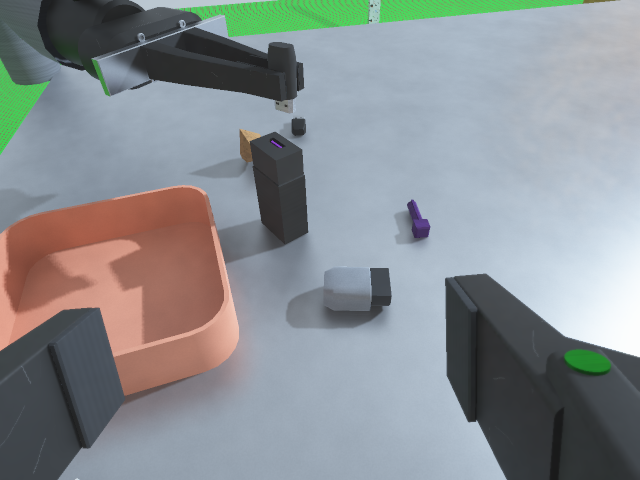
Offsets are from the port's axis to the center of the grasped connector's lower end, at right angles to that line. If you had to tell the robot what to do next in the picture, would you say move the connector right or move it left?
I'd say move it left.
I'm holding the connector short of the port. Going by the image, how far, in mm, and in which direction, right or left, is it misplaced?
7.0 mm, right
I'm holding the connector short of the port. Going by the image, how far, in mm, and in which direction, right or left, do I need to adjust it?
7.0 mm, left
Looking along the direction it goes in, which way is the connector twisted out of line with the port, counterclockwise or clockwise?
It's twisted 18° counterclockwise out of line.
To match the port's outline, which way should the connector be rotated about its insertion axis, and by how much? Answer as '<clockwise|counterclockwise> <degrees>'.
clockwise 18
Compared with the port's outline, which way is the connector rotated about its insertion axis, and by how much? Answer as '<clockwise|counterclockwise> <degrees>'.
counterclockwise 18
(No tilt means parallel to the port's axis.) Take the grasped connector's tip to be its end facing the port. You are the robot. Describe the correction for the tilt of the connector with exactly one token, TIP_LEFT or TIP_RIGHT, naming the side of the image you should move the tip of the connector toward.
TIP_RIGHT
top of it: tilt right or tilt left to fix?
left
